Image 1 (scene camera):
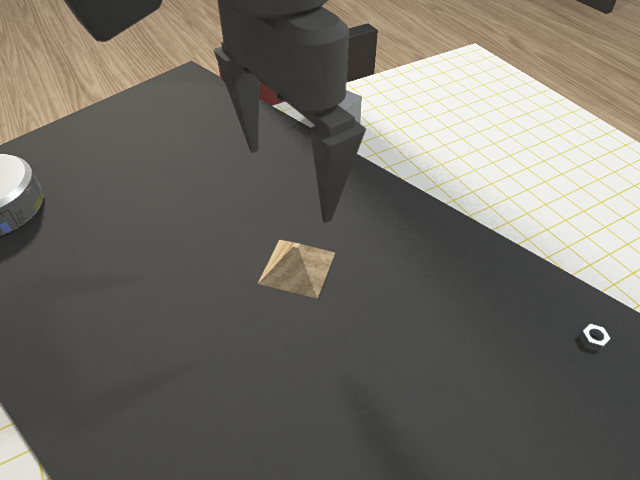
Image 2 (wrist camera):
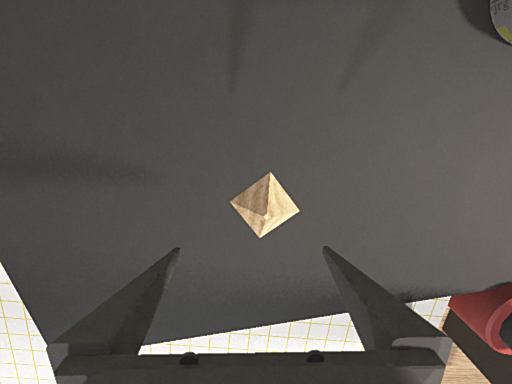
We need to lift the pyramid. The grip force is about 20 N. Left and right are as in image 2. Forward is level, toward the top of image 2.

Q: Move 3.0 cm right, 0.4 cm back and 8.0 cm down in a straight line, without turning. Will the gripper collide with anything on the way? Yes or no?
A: No
